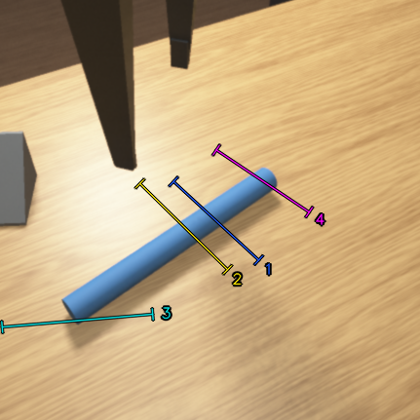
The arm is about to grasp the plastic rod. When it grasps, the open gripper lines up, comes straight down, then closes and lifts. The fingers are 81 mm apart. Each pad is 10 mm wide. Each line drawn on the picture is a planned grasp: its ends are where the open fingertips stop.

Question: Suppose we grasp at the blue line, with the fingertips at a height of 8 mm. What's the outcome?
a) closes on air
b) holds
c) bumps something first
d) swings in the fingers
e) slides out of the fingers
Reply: b
